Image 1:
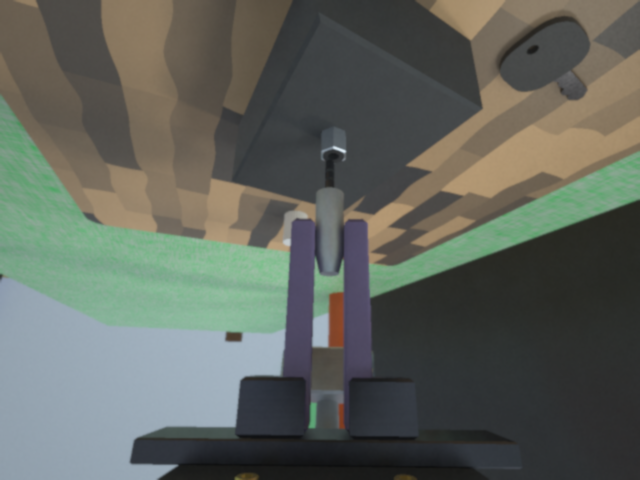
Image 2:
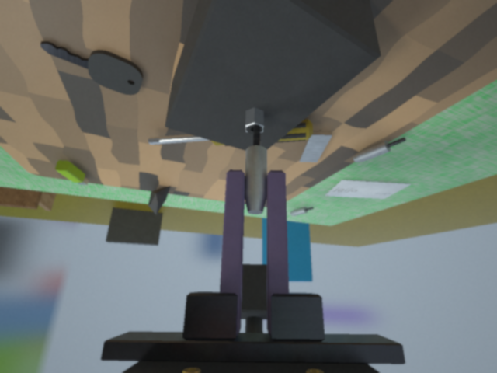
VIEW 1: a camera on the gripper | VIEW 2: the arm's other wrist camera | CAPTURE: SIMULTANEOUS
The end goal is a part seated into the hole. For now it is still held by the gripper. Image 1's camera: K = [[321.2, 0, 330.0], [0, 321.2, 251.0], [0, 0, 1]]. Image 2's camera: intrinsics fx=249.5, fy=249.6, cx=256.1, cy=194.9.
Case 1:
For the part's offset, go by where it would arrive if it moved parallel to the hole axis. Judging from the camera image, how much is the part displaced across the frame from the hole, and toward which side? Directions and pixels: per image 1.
1.3 mm toward the left

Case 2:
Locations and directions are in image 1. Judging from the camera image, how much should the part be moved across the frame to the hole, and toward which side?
1.3 mm toward the right

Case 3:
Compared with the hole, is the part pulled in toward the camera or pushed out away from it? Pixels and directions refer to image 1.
Pushed out

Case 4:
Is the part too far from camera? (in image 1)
Yes
